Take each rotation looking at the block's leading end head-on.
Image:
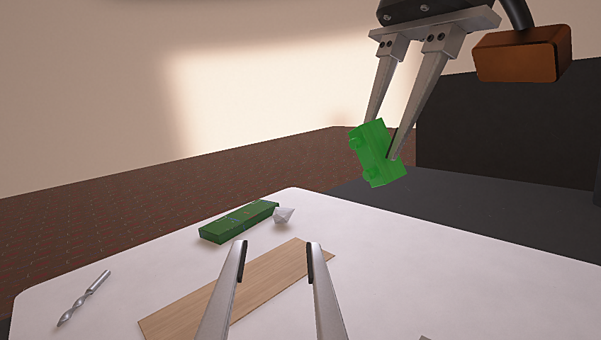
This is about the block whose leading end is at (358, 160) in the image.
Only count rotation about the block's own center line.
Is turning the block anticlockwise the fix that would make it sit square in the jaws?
No
